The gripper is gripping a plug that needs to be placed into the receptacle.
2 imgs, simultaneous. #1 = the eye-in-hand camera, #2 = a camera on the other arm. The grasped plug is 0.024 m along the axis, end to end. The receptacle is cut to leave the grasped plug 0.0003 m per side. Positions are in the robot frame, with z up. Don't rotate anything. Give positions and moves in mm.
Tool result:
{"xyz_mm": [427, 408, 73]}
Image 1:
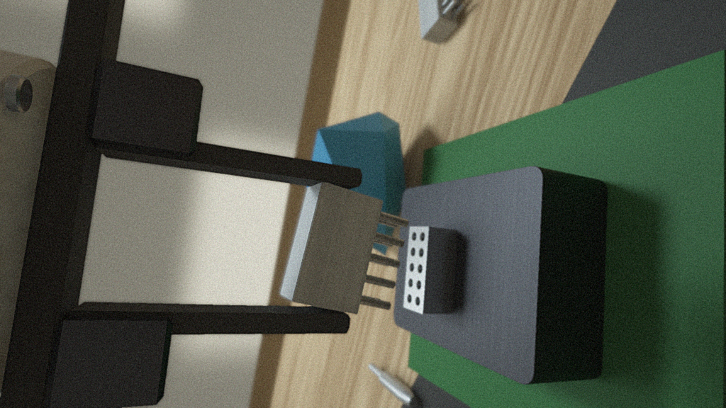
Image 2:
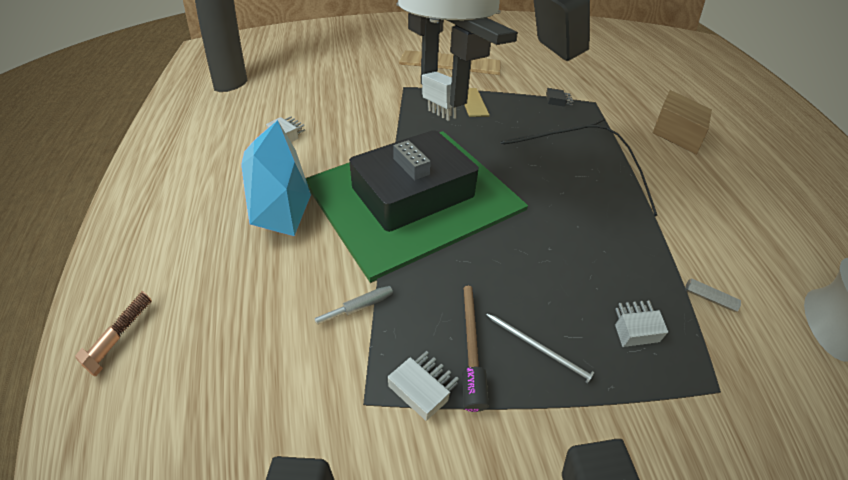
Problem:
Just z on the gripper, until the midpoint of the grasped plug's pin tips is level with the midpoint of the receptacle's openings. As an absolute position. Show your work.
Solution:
Now at [427, 408, 73]
Move by [0, 0, -21]
x: 427 + 0 = 427
y: 408 + 0 = 408
z: 73 - 21 = 52
Answer: [427, 408, 52]
